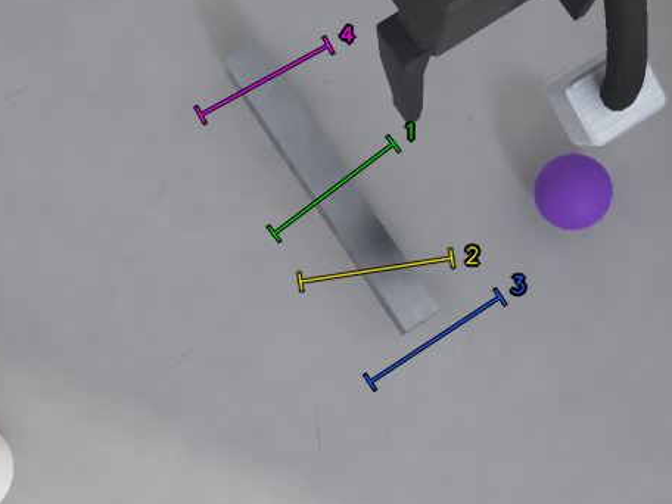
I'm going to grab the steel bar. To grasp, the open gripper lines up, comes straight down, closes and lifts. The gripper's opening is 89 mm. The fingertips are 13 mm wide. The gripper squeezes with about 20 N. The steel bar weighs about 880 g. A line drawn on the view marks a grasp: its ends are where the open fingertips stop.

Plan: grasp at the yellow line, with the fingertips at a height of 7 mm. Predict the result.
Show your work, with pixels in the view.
Open fingertips: [300, 281] and [451, 258]
Way in: clear.
The fingers overlap it by 19 mm from their tips.
Width at the pads: 29 mm
Once gripped, the pads press on it about 20° from head-on.
Weight: about 880 g
Center of mass: [328, 186], 57 mm horizontally from the middle of where it's gripped
That's more twist than the pads can resist.
Answer: It swings in the fingers, since they grip too far from its center of mass.
